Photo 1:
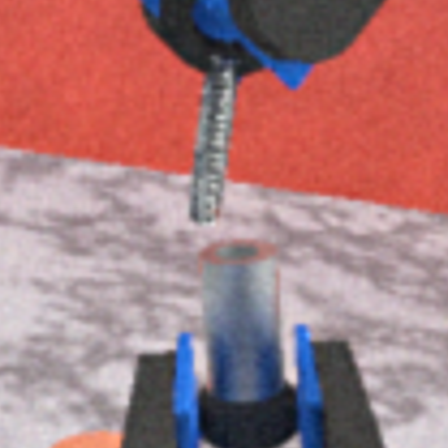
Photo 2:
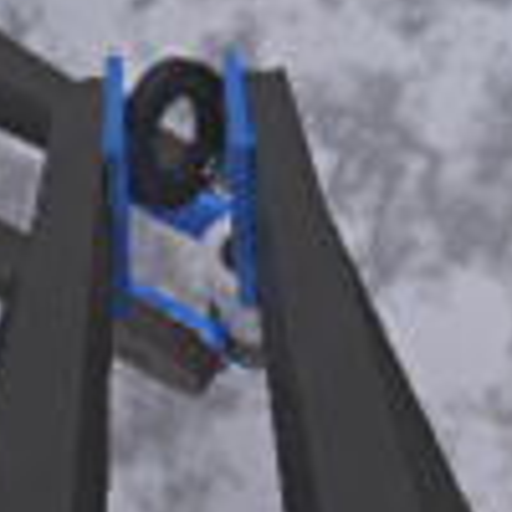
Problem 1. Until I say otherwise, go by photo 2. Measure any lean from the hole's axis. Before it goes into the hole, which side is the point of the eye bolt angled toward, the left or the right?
It's angled toward the right.
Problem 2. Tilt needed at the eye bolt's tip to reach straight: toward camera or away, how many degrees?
Away, 7°
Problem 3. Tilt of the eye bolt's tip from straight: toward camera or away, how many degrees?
Toward, 7°
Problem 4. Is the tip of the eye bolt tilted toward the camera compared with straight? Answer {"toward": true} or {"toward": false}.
{"toward": true}
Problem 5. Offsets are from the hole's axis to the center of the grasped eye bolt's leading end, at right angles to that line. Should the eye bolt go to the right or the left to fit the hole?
It should go to the left.
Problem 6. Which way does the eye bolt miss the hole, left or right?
right
